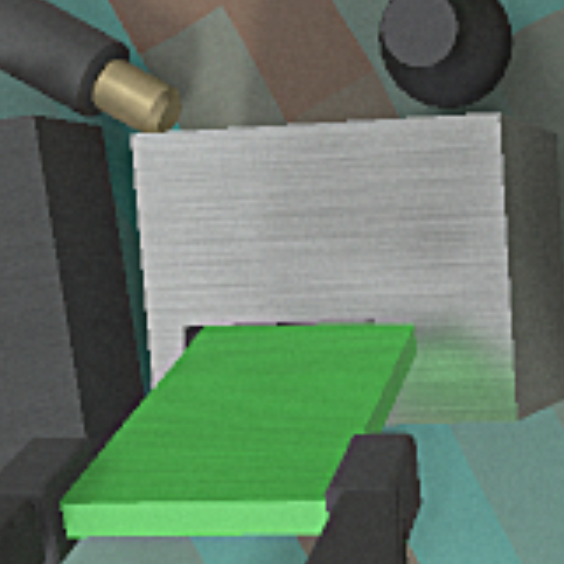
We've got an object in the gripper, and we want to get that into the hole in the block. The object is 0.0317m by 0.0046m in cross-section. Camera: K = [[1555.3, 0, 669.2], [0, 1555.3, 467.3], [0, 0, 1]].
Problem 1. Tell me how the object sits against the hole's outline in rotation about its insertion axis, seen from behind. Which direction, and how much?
Clockwise, 2.7 degrees
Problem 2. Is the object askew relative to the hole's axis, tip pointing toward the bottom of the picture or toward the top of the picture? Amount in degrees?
18.1° up
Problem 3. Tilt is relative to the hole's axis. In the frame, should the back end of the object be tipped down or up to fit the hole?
up
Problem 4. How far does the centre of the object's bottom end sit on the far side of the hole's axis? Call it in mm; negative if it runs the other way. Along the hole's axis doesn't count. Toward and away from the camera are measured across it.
-10.0
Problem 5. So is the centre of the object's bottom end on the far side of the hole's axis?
no
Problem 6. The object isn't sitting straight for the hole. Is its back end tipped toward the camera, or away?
Toward
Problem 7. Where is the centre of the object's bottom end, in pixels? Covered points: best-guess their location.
(311,338)
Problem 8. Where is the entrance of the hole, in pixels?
(279,338)
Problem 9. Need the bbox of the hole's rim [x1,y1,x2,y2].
[182, 319, 377, 357]
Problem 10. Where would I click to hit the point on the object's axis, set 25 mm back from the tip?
(271,402)
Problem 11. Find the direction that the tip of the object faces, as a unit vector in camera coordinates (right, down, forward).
[0.01, -0.42, 0.91]
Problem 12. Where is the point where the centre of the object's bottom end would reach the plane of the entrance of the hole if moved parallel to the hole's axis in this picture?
(339,334)
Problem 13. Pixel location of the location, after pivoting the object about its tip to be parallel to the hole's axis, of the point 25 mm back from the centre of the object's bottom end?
(244,348)
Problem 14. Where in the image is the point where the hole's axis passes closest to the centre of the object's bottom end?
(248,343)
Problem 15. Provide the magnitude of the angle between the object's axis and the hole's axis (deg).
18.7
